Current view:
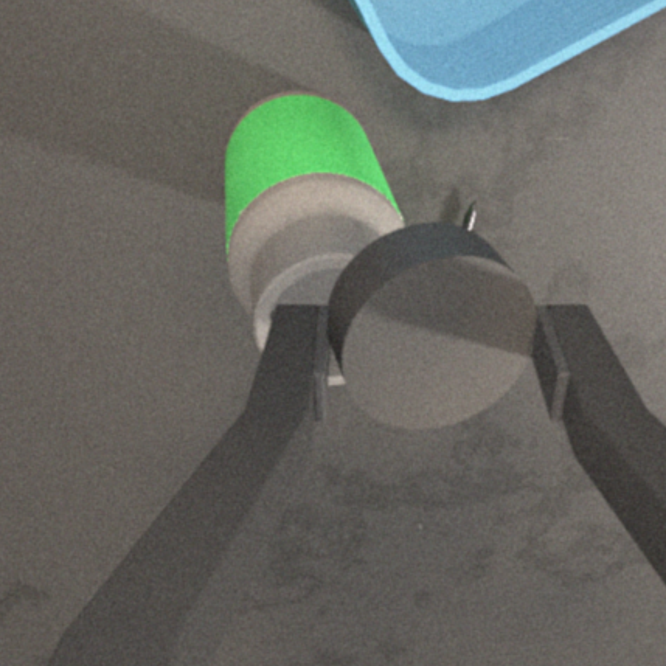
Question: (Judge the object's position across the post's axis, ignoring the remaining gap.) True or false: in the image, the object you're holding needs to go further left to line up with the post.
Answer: True

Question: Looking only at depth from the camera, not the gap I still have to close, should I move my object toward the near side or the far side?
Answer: Toward the far side.

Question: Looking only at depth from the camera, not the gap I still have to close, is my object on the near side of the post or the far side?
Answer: It's on the near side.

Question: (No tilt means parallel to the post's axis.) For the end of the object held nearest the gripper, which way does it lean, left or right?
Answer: right

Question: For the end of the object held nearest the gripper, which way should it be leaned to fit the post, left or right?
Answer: left

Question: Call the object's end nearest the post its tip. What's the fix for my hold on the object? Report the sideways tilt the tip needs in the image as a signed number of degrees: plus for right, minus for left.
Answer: 6°
